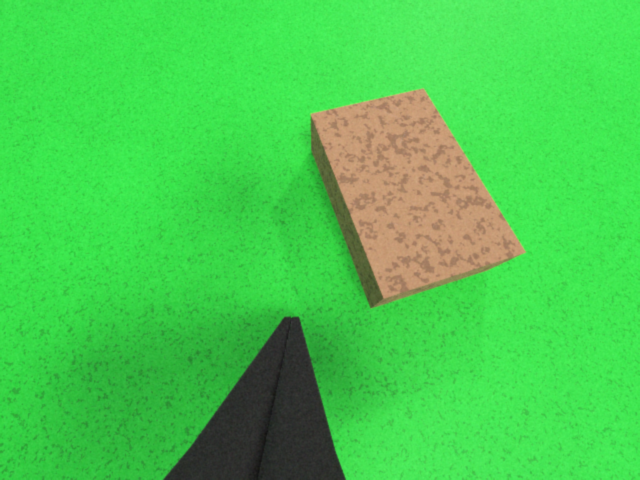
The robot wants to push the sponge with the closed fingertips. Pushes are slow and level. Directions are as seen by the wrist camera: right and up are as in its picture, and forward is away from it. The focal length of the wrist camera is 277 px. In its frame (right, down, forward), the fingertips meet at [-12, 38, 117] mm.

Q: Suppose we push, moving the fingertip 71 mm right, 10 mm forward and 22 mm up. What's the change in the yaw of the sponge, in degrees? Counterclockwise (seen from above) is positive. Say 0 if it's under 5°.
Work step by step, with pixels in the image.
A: The push goes from [292, 329] to [448, 274].
In the image, it goes mostly right.
The center of mass is at [398, 191]. Projected to the push's height, it's at [394, 199].
The push's line passes below the center of mass.
Pushing right, below the center of mass, turns it counterclockwise.
Answer: 32

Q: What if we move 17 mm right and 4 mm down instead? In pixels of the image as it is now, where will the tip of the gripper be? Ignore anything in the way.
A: [331, 338]
